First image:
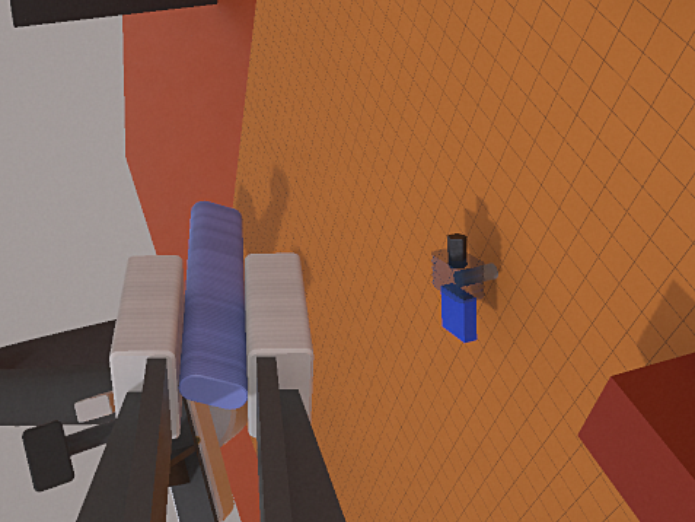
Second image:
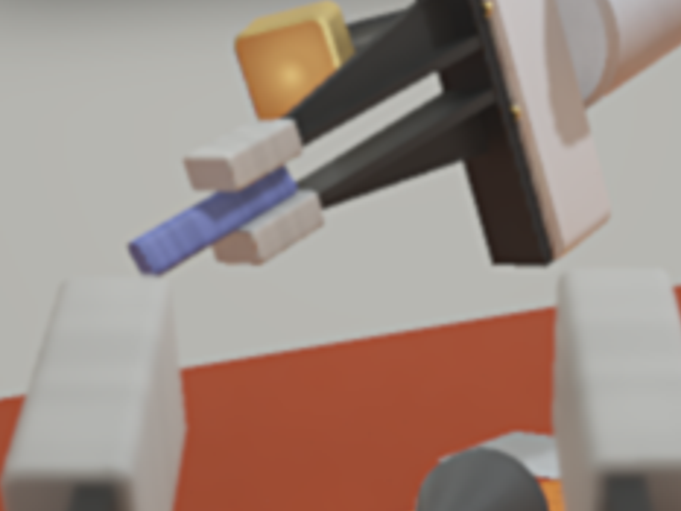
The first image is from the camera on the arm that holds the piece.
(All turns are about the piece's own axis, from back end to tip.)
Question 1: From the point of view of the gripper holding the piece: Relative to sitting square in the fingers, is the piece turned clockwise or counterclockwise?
Clockwise
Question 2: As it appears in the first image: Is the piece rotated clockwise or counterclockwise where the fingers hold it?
Clockwise
